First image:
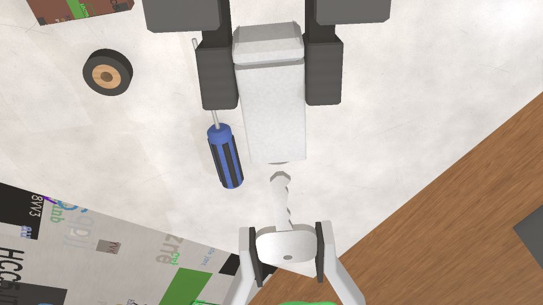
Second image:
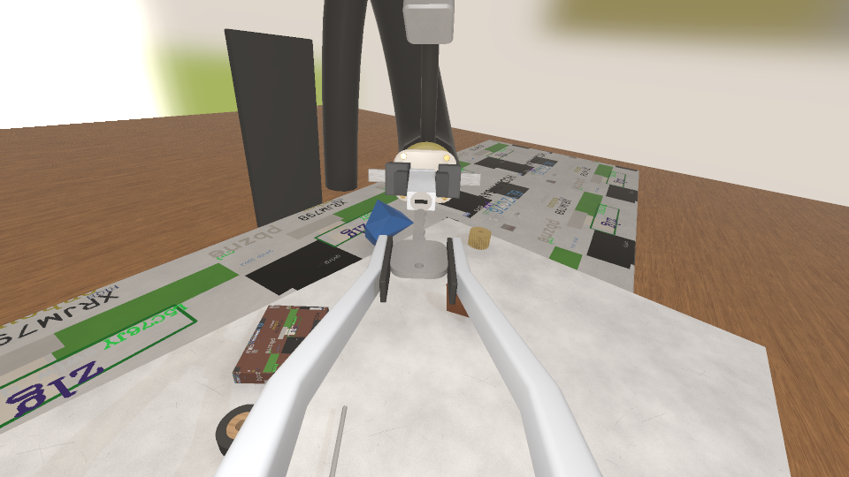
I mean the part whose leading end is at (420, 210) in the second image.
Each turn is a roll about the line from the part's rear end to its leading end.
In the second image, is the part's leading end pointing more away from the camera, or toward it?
away

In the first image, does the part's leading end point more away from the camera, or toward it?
toward
